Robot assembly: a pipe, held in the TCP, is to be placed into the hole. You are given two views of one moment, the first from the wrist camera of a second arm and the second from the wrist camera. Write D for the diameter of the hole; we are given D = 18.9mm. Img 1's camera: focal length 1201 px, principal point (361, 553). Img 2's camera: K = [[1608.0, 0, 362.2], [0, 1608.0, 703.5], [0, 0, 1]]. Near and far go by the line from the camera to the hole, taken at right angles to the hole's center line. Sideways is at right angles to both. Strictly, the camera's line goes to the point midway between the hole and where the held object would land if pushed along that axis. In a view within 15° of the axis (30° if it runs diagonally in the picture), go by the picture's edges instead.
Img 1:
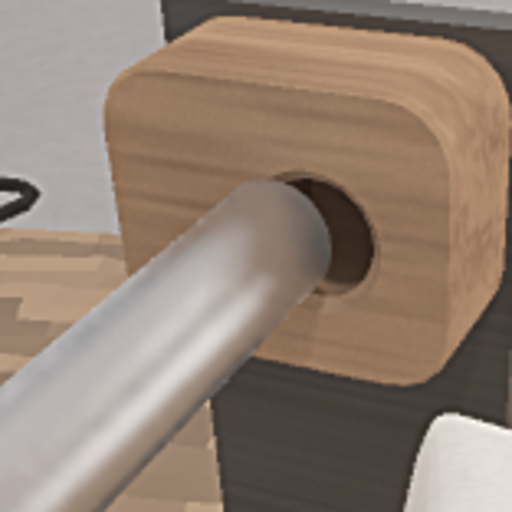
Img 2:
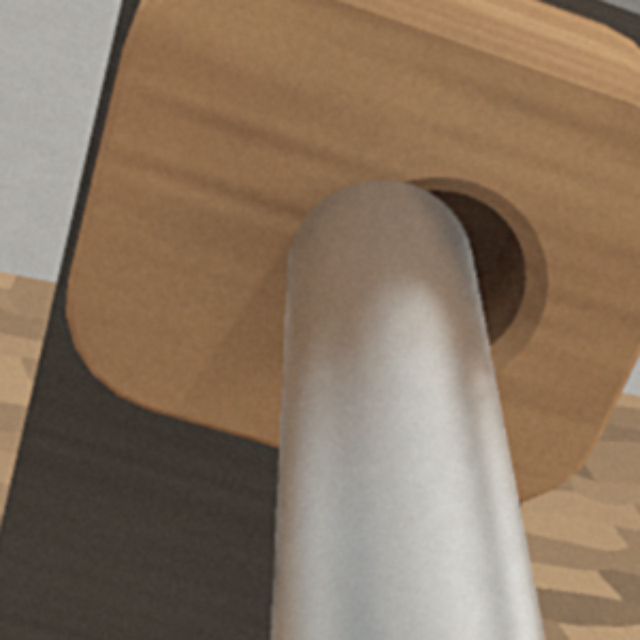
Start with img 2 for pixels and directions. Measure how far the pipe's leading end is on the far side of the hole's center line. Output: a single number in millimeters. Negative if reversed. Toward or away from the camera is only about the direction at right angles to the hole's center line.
-2.5

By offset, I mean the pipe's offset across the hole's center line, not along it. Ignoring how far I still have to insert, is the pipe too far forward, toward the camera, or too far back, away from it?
It's too far forward.

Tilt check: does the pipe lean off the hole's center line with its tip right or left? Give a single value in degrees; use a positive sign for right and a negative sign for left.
0

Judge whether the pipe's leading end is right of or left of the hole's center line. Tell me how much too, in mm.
Left, 5.4 mm

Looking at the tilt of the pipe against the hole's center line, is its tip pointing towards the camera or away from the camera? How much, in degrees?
0°
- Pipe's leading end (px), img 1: (276, 238)
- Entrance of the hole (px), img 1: (311, 244)
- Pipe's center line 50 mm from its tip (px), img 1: (98, 406)
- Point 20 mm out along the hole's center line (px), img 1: (250, 304)
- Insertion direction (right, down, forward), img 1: [0.40, -0.60, 0.70]
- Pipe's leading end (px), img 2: (379, 271)
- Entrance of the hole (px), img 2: (435, 289)
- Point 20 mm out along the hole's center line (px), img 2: (445, 377)
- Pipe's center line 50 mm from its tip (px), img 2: (398, 533)
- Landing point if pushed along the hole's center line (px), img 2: (379, 270)
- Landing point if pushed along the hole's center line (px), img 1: (276, 238)

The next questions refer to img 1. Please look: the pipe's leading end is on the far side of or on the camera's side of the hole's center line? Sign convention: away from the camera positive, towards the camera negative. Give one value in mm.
4.1

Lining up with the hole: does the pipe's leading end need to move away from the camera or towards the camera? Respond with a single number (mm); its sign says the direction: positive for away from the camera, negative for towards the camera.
-4.1

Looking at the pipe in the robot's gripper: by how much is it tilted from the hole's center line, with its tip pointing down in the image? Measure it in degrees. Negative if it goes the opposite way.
0
